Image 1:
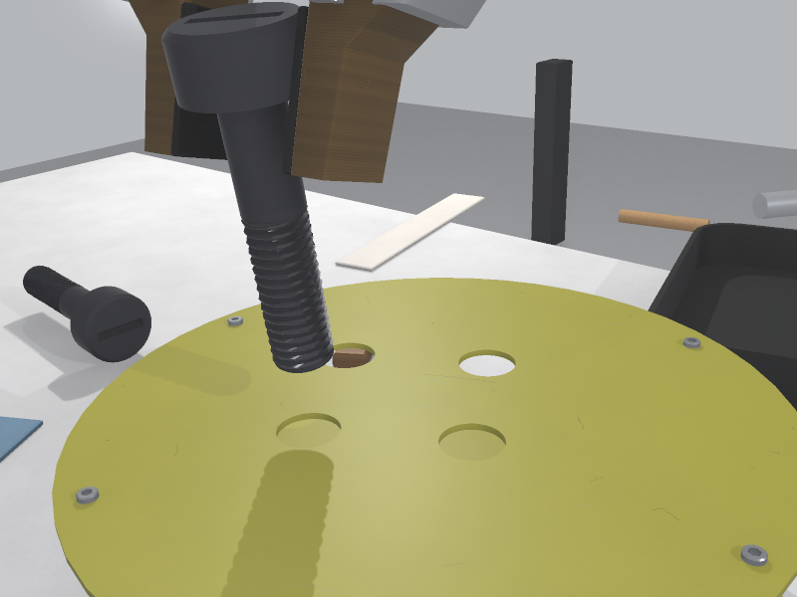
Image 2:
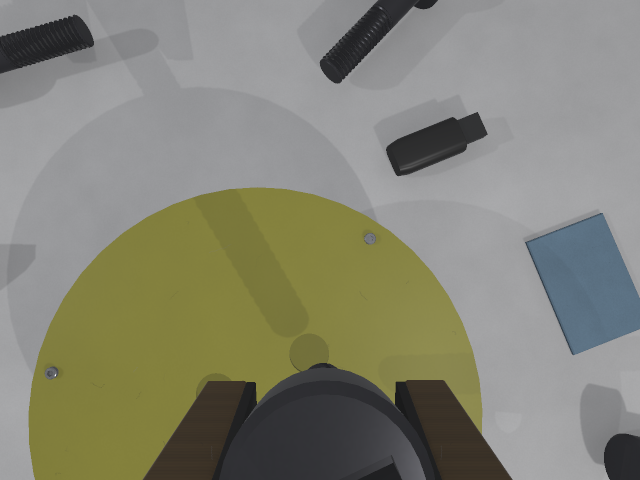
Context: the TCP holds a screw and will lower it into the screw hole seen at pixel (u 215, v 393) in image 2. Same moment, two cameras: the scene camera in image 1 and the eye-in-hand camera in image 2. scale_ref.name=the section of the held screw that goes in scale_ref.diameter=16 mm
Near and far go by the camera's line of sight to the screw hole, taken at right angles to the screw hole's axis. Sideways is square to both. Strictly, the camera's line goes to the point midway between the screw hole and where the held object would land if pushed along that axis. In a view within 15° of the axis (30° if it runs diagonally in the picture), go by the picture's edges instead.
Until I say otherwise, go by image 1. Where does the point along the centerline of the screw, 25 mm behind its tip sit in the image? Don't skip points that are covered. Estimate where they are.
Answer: (286, 270)
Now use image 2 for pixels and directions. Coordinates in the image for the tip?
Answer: (322, 384)
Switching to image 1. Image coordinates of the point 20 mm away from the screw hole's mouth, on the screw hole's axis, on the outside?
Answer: (471, 368)
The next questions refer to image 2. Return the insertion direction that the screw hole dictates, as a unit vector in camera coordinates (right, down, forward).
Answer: [0.00, 0.07, 1.00]
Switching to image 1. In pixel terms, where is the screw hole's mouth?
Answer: (472, 441)
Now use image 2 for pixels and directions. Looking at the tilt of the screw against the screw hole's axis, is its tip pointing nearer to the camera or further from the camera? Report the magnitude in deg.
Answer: Further, 8°
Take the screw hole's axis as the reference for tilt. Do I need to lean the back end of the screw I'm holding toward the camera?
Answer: No.
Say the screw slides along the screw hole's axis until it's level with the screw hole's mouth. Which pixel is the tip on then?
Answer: (322, 371)
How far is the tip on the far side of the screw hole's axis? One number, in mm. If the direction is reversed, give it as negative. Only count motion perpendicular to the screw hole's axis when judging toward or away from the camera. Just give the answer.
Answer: -25.2
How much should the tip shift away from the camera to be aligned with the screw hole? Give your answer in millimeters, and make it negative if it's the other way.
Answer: 25.2
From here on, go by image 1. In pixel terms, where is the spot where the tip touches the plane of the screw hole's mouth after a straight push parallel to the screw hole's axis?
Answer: (309, 411)
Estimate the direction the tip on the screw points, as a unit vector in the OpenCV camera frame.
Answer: [0.11, 0.86, 0.50]
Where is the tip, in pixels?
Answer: (304, 356)
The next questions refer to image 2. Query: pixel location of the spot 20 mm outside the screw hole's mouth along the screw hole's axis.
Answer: (199, 414)
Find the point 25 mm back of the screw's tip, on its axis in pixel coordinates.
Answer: (323, 400)
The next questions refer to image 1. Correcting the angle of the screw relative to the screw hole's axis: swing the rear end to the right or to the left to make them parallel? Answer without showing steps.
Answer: Right
